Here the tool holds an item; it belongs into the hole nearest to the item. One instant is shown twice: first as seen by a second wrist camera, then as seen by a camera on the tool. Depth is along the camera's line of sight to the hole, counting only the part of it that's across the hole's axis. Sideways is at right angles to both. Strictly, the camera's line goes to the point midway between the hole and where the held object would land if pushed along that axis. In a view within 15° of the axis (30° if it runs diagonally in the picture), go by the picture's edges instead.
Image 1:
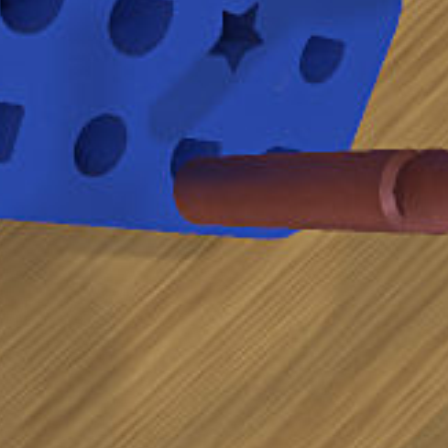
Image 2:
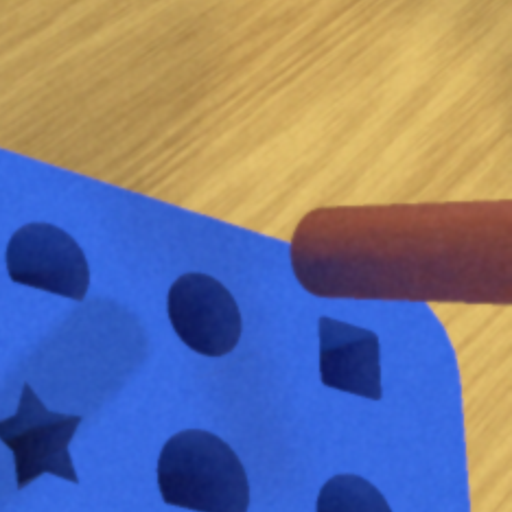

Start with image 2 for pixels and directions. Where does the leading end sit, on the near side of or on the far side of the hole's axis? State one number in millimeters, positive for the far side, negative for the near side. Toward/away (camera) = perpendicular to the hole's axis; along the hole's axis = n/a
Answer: -0.4
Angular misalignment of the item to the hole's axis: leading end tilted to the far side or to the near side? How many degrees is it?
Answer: Far side, 8.2°
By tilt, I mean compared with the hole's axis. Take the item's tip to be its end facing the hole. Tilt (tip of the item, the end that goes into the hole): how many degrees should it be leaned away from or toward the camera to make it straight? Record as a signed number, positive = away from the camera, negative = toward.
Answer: -8.2°
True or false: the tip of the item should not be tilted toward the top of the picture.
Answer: True
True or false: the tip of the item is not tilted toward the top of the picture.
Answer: False
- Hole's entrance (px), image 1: (100, 145)
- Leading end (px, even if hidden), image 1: (195, 190)
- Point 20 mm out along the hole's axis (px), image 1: (200, 195)
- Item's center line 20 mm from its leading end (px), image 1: (321, 191)
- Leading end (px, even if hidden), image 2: (319, 252)
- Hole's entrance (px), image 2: (204, 314)
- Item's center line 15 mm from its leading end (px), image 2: (443, 252)
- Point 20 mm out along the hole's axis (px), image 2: (332, 247)
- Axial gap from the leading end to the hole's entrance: 18.6 mm
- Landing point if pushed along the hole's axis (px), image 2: (201, 314)
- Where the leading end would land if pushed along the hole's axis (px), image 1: (103, 145)
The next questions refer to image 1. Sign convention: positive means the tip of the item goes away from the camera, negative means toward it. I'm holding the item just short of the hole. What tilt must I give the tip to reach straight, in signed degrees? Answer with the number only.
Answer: -10.7
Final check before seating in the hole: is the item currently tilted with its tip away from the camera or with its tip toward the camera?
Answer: It is tilted with its tip 10.7° away from the camera.
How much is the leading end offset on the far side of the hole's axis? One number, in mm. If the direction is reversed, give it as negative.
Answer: 0.4
